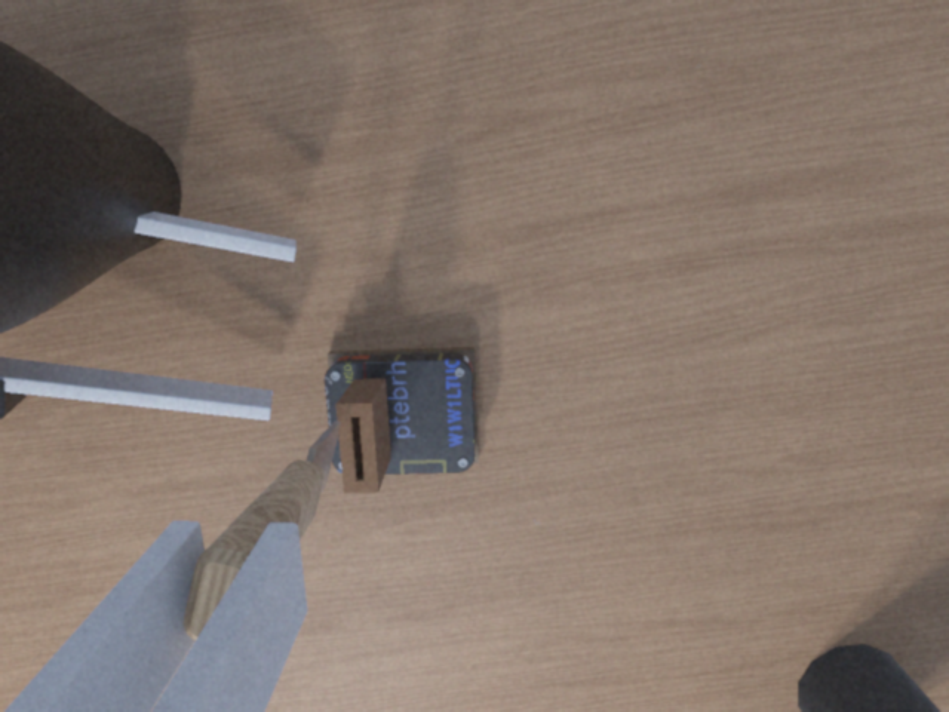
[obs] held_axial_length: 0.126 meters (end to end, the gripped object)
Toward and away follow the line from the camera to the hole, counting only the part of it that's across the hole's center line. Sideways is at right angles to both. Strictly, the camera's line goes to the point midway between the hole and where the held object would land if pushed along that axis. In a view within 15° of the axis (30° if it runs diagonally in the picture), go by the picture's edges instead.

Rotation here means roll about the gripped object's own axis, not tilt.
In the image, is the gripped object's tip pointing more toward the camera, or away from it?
Away
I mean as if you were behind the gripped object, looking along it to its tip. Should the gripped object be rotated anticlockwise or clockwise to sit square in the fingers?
Anticlockwise
